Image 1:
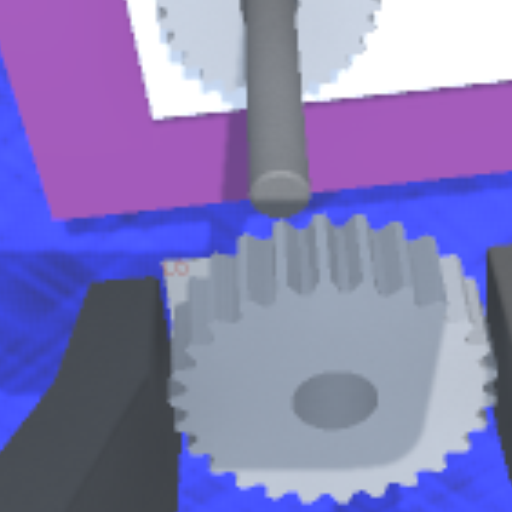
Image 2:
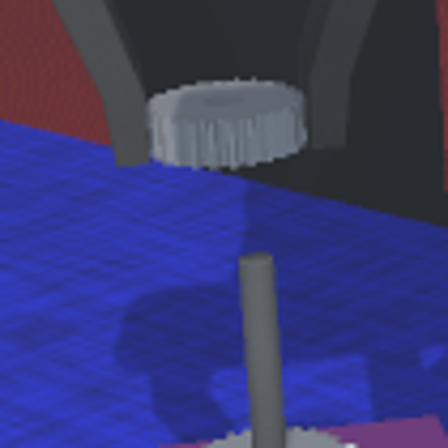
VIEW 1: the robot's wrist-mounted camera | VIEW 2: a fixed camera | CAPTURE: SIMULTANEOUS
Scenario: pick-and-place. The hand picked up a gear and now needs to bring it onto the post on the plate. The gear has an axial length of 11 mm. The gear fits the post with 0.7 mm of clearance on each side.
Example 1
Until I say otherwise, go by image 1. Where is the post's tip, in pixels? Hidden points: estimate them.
[280, 197]
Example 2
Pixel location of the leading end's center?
[329, 334]
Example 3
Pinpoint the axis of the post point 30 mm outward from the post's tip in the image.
[289, 354]
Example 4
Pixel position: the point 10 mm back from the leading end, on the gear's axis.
[334, 395]
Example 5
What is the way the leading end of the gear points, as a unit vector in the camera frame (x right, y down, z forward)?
[-0.07, -0.70, 0.71]
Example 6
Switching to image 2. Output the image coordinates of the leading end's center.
[227, 145]
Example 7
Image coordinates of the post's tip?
[255, 257]
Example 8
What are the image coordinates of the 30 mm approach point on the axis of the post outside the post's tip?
[247, 136]
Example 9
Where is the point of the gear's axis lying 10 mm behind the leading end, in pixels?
[224, 104]
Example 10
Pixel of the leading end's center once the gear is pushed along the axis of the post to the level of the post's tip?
[235, 261]
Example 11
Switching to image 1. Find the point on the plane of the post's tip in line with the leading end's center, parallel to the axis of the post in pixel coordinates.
[315, 186]
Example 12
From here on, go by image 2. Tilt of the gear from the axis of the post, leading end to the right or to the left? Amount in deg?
0 deg
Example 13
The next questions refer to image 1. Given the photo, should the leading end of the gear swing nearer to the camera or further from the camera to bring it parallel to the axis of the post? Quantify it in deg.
0 deg
